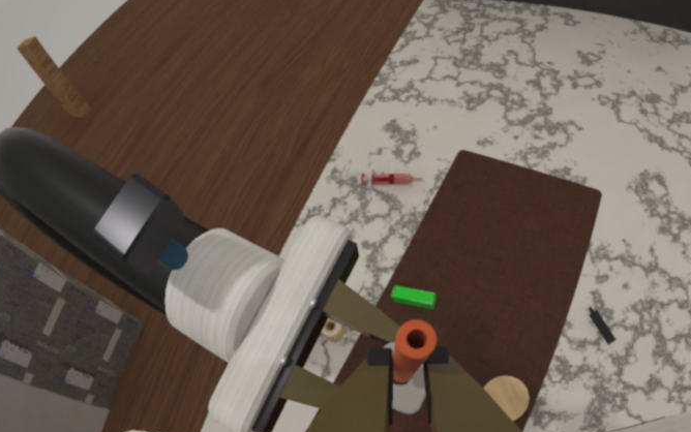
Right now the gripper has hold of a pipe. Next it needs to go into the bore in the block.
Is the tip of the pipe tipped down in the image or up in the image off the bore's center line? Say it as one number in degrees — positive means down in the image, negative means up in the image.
0.7

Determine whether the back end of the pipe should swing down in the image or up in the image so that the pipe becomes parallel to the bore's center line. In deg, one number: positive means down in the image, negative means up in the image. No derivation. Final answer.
0.7

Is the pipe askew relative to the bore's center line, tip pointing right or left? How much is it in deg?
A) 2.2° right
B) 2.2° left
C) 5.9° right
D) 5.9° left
B
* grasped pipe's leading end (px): (401, 371)
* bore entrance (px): (400, 371)
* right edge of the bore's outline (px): (414, 371)
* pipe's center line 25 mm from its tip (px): (404, 364)
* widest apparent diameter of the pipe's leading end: 23 px
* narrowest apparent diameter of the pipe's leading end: 22 px
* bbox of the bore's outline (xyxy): [386, 358, 414, 385]
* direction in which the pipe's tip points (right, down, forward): [-0.08, 0.51, 0.85]
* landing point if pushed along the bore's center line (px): (401, 374)
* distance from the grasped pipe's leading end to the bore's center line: 1 mm
